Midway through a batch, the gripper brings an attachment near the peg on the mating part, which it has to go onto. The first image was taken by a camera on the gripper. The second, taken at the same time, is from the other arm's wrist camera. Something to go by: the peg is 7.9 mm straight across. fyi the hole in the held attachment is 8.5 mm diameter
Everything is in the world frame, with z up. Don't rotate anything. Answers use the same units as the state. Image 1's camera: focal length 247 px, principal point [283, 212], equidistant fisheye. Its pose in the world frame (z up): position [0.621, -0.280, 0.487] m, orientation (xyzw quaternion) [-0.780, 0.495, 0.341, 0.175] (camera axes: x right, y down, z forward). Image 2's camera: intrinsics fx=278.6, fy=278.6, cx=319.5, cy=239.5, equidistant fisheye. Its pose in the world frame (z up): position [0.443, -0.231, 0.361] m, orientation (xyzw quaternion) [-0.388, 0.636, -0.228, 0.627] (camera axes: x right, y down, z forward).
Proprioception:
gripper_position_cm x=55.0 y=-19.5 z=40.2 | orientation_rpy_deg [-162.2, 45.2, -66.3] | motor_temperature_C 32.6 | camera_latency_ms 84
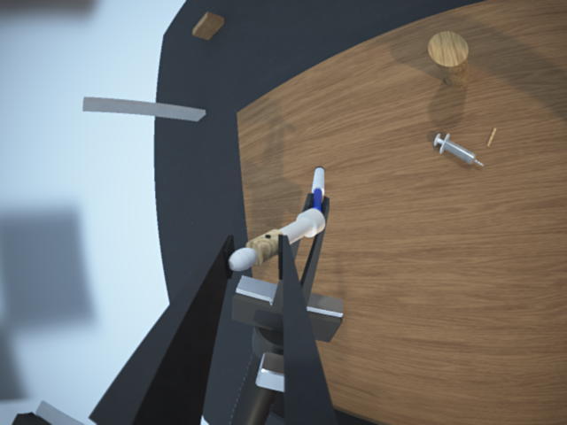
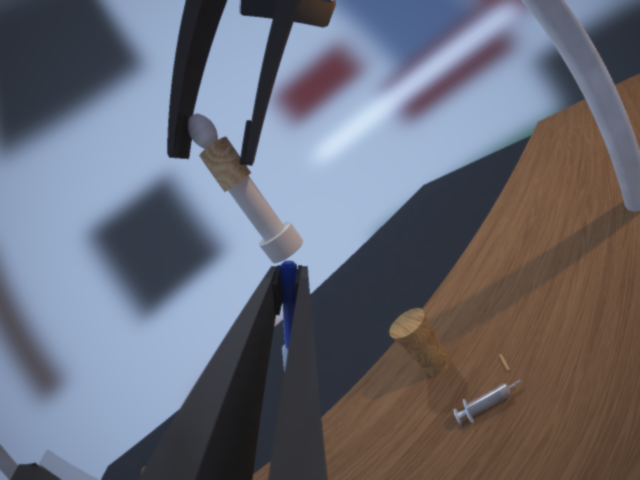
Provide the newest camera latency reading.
84 ms
